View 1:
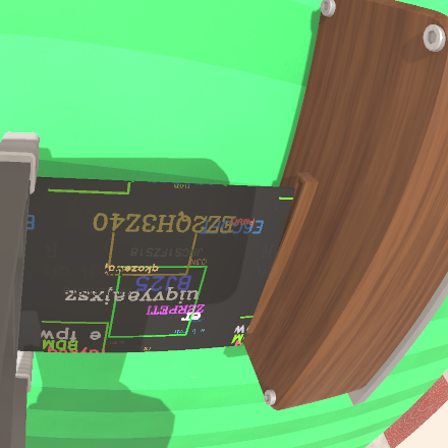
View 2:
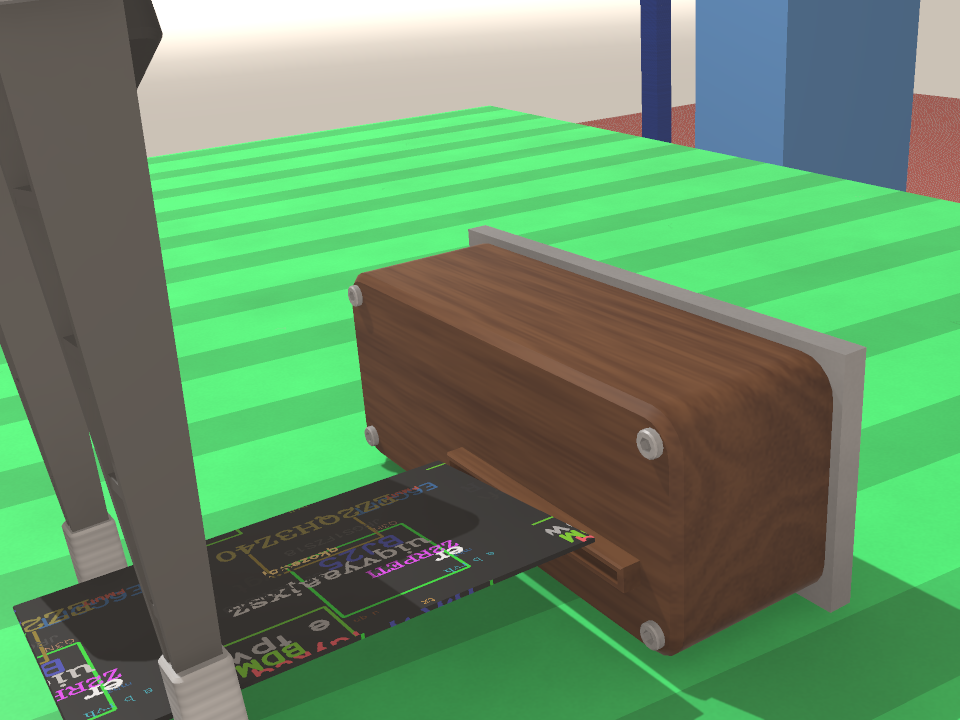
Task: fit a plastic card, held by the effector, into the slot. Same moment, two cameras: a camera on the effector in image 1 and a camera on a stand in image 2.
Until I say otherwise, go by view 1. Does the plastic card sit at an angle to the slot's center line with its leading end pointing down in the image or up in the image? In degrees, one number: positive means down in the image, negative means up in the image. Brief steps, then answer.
Leading end at (267, 275)
50 mm back along its center line: (95, 278)
If it were straight, that would be at (95, 280)
The difference has a component of 1.5 px up in the image
At about 3.9 px/mm, that's 1.5 / 3.9 = 0.4 mm
Its back end leans asin(0.4 / 50) = 0° that way
Answer: 0
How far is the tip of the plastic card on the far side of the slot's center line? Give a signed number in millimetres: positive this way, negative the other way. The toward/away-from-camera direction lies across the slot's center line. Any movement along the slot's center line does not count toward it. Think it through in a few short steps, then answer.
View 1: leading end at (267, 275), slot at (269, 263)
View 2: leading end at (509, 496), slot at (524, 516)
Let g be the gap along the axis, d the offset away from view 1's camera, and s the offset downward in view 1
s ≈ 3.5 mm
In view 1 it looks 0.5 mm out along the axis: 0.85 g + 0.53 d - 0.01 s = 0.5
In view 2 it looks -4.5 mm across the axis (down is positive): 0.99 d - 0.14 s = -4.5
Solving: g = 3.2 mm, d = -4.1 mm
Answer: -4.1
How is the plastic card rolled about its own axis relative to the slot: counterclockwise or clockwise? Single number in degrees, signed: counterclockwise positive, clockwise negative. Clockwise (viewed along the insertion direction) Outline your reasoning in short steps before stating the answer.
Across its leading end, its midline runs from (242, 341) to (293, 193)
Matched to the slot, that would run from (239, 334) to (299, 198)
So it's rolled about 7° counterclockwise
Answer: +7
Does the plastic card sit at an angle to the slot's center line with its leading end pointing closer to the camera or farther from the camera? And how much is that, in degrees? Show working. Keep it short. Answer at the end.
Leading end at (267, 275)
50 mm back along its center line: (95, 278)
If it were straight, that would be at (95, 280)
The difference has a component of 0.2 px closer to the camera
At about 0.52 px/mm, that's 0.2 / 0.52 = 0.4 mm
Its back end leans asin(0.4 / 50) = 0° that way
Answer: 0 deg
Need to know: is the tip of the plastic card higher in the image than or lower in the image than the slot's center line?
Lower
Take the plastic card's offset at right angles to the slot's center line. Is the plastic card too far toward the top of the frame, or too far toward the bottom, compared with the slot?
Too far toward the bottom
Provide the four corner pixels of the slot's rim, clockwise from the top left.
(298, 178), (303, 183), (241, 328), (239, 323)
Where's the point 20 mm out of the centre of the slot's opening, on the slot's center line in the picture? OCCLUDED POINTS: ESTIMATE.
(210, 265)
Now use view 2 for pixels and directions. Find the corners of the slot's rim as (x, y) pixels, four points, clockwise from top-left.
(449, 460), (617, 571), (617, 584), (450, 470)
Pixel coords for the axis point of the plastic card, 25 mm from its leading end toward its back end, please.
(393, 539)
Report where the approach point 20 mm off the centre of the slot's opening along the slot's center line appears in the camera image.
(436, 551)
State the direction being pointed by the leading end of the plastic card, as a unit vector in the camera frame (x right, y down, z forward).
[0.84, -0.25, 0.48]
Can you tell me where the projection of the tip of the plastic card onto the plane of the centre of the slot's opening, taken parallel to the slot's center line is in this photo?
(522, 491)
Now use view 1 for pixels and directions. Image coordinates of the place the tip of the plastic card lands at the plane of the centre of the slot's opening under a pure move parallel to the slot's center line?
(277, 275)
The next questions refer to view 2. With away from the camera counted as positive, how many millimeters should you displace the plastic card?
2.9 mm
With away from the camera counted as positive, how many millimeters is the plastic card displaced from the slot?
-2.9 mm
